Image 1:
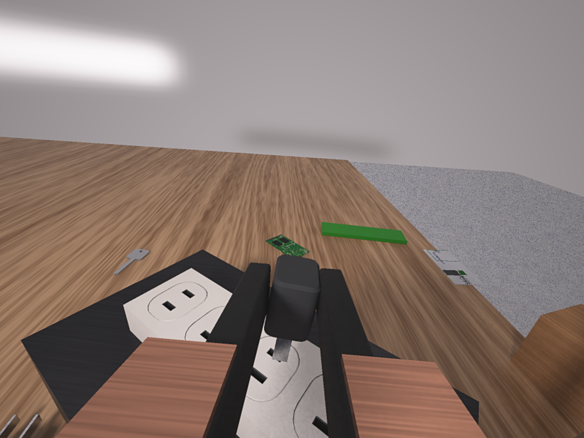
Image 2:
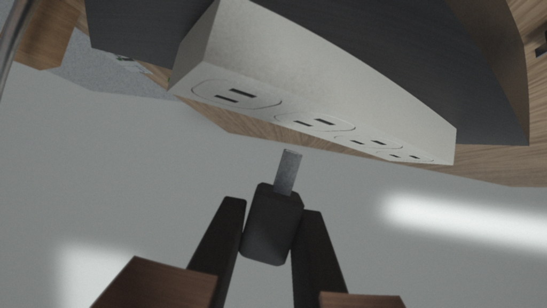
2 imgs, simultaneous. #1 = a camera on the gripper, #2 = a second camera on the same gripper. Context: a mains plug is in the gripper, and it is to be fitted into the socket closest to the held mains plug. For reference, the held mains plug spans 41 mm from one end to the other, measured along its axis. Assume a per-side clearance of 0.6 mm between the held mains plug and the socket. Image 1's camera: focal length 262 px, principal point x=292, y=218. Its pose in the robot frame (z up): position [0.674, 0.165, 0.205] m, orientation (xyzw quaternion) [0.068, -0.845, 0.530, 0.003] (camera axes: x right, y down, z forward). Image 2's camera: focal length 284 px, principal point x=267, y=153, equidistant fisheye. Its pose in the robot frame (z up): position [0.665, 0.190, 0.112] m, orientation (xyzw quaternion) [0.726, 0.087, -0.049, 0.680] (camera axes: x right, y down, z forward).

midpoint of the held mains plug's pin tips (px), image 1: x=280, y=348
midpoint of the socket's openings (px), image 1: x=266, y=364
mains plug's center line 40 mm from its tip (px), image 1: x=298, y=270
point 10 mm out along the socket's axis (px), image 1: x=267, y=350
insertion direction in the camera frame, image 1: [-0.08, 0.90, 0.44]
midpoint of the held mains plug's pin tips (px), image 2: x=292, y=151
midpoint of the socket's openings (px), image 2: x=313, y=122
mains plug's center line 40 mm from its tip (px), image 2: x=262, y=249
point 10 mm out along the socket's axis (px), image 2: x=308, y=148
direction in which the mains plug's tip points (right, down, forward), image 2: [0.29, -0.96, -0.04]
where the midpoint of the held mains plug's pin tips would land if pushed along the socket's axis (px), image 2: x=298, y=119
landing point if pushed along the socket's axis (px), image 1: x=279, y=365
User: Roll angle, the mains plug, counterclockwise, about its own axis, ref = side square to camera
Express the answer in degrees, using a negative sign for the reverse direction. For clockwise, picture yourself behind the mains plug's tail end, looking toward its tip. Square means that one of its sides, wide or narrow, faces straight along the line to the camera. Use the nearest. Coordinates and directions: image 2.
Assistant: -4.2
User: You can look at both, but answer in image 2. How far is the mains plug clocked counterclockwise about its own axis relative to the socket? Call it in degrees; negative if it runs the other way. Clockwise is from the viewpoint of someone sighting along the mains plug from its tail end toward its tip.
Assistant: 31.3
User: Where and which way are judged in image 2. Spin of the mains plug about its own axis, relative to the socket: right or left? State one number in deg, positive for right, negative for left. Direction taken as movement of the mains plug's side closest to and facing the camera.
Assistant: -31.3
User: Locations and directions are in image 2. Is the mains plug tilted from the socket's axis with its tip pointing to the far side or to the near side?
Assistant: near side
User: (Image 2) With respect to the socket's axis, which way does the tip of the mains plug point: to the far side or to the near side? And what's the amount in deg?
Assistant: near side, 5.9 degrees
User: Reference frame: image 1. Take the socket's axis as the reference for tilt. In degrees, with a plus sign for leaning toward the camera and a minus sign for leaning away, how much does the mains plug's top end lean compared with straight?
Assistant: -6.2°
